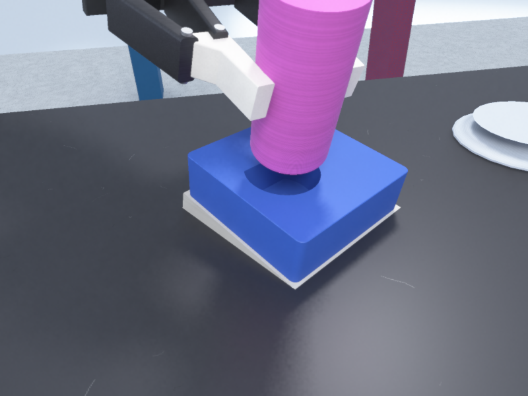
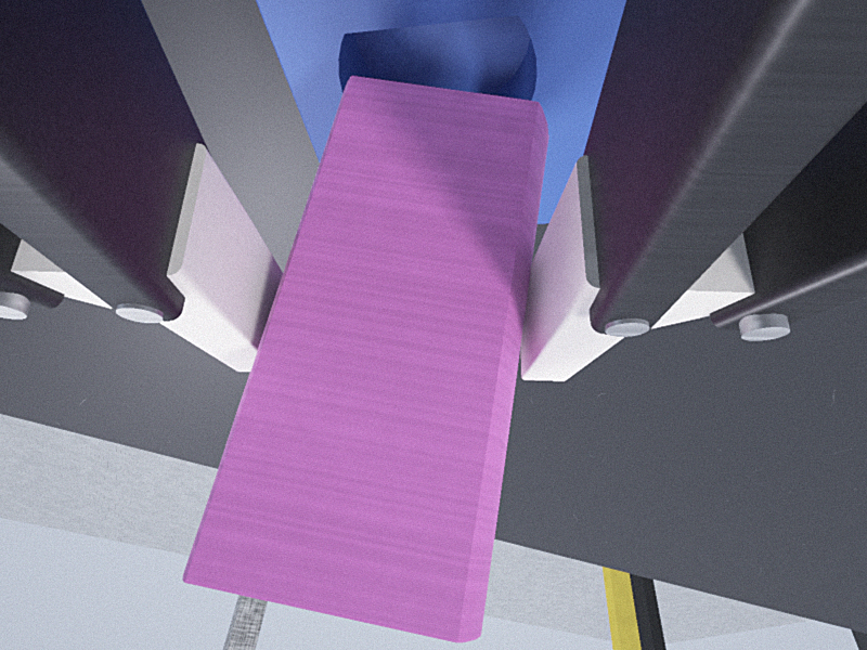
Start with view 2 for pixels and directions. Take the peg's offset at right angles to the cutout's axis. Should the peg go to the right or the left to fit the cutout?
It should go to the left.
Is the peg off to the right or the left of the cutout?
It's off to the right.
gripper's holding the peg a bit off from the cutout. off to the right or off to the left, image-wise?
to the right
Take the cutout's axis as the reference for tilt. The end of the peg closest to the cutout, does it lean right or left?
It leans right.
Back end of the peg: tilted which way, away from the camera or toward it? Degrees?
Away from the camera, 11°
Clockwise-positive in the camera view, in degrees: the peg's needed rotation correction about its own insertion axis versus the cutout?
-8°
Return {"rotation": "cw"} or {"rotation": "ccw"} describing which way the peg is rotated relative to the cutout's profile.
{"rotation": "cw"}
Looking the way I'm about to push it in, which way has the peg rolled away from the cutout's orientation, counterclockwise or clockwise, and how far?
Clockwise, 8°.
